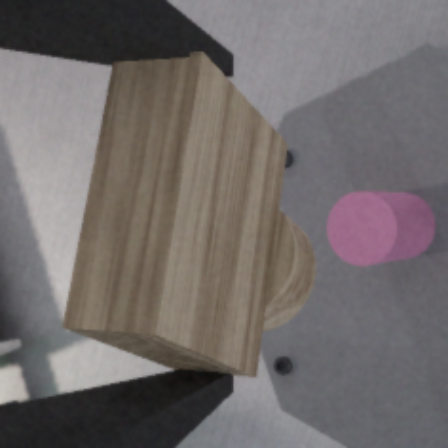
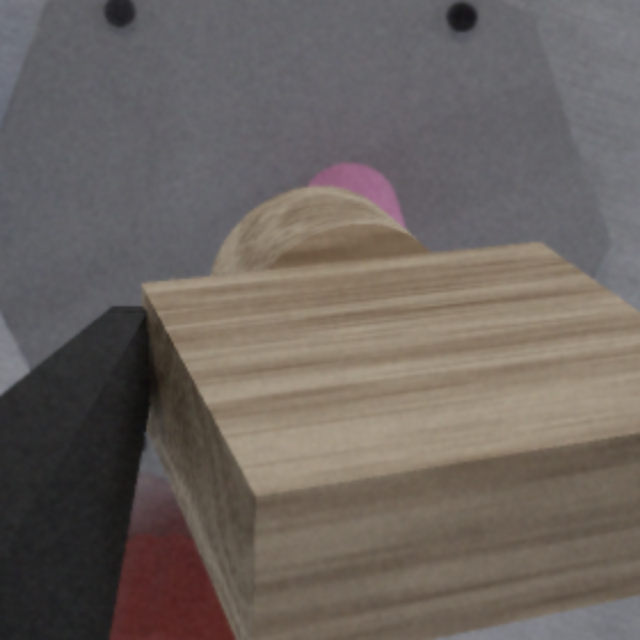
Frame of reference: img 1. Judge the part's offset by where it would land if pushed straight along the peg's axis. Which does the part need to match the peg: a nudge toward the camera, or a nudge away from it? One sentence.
It needs a nudge toward the camera.
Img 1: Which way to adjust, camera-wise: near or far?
Near.
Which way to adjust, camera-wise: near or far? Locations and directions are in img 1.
Near.
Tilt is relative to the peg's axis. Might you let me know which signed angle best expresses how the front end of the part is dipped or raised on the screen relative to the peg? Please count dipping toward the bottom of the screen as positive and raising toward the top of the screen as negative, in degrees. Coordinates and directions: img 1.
+18°
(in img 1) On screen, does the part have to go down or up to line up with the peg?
Up
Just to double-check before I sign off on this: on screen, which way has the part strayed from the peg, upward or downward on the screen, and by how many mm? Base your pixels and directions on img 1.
Downward, 6.0 mm
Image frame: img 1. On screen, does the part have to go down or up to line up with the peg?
Up
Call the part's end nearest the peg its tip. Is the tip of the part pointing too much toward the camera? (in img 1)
No
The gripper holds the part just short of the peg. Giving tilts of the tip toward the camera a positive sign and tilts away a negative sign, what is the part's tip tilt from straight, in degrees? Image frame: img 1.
-6°
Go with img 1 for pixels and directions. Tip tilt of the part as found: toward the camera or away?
As found, the tip is tilted 6° away from the camera.
